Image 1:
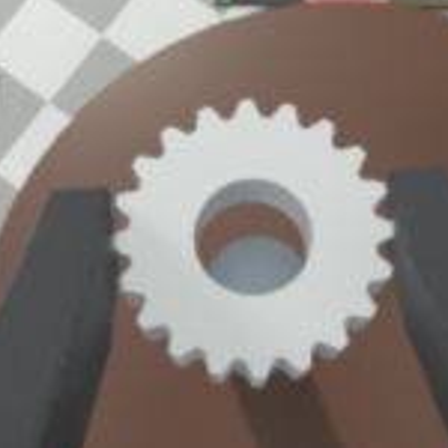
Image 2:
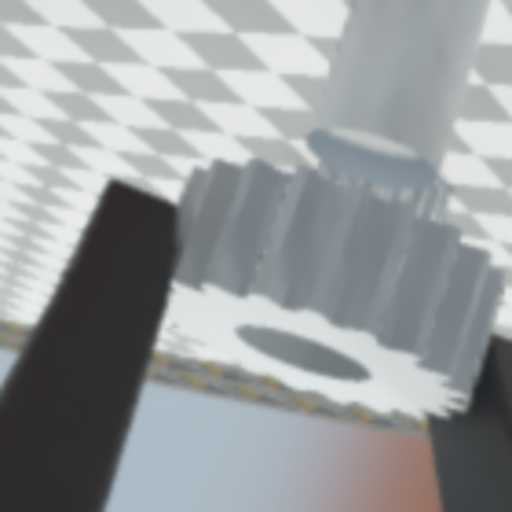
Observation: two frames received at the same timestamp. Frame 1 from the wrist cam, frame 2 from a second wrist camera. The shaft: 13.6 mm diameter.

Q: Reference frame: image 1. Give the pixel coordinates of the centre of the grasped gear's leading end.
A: (251, 255)
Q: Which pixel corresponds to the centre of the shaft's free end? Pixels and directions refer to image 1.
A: (257, 287)
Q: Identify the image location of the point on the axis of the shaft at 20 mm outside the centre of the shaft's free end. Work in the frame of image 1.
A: (258, 261)
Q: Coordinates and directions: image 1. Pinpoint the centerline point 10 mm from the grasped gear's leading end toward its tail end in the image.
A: (252, 240)
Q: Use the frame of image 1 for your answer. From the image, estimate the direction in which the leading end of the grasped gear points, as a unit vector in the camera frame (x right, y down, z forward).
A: [0.04, 0.36, 0.93]
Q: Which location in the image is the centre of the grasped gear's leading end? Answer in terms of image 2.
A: (344, 236)
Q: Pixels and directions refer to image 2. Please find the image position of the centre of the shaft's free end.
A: (371, 160)
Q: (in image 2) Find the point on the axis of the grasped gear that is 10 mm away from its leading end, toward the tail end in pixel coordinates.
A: (311, 330)
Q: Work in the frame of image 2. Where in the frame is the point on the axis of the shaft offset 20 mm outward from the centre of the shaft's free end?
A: (308, 352)
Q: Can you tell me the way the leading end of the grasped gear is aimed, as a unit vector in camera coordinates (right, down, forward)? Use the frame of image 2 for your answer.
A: [0.34, -0.86, 0.37]
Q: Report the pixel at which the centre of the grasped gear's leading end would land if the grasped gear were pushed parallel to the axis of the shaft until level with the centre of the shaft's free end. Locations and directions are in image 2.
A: (365, 169)
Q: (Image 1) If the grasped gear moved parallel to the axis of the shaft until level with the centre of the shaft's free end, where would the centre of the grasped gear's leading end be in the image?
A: (251, 264)
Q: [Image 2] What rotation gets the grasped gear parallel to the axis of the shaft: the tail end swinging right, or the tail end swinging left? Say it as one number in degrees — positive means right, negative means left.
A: 1
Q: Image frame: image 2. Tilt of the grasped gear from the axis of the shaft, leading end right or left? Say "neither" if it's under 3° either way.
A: neither
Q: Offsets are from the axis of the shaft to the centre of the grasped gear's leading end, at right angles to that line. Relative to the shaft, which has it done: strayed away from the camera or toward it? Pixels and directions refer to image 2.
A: away
